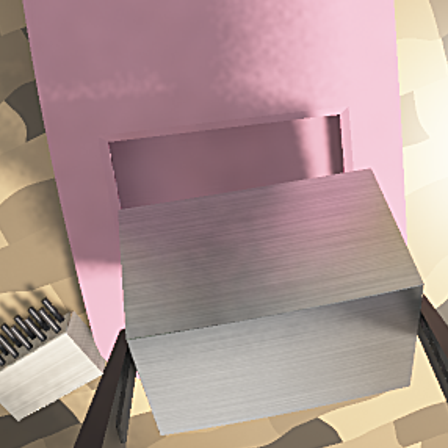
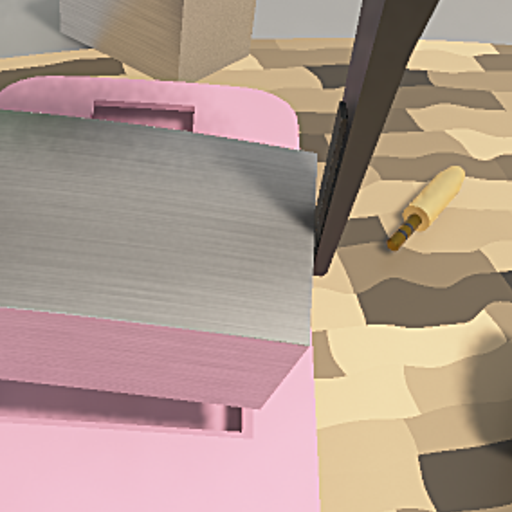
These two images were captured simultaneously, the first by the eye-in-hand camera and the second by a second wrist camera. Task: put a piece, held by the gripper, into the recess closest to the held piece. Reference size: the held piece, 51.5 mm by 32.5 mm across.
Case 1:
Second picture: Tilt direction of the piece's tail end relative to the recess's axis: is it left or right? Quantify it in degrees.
Right, 3.3°
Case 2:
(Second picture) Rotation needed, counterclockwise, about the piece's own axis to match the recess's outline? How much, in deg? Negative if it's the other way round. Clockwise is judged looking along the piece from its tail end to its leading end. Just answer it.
0.5
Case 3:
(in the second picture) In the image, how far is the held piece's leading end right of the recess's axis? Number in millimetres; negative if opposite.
3.0
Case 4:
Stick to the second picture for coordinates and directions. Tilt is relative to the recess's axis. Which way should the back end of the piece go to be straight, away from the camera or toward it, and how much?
Away from the camera, 20.1 degrees.
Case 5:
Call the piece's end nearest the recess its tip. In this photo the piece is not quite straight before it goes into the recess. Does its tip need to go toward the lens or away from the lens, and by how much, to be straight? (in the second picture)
Toward the lens, 20.1°
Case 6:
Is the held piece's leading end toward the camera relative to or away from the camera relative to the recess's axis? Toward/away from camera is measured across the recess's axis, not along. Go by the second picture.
Toward
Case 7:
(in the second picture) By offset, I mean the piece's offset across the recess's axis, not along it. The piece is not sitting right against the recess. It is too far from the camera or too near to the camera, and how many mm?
Too near to the camera, by 4.4 mm.
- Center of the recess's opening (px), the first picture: (232, 199)
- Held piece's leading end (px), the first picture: (252, 245)
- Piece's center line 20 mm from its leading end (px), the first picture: (270, 317)
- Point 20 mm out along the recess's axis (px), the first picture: (234, 236)
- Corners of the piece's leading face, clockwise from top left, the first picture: (118, 209), (371, 167), (366, 274), (146, 313)
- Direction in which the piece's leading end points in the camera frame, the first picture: [-0.24, -0.58, 0.78]
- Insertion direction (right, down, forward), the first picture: [-0.12, -0.29, 0.95]
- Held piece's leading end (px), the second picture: (123, 305)
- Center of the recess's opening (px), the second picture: (107, 348)
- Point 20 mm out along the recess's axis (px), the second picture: (106, 276)
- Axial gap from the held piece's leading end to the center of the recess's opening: 17.1 mm
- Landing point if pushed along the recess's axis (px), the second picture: (123, 365)
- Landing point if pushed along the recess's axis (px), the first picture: (249, 213)
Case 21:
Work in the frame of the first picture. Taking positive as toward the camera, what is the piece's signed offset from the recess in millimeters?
-3.8 mm
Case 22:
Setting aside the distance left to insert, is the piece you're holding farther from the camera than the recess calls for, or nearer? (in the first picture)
Farther
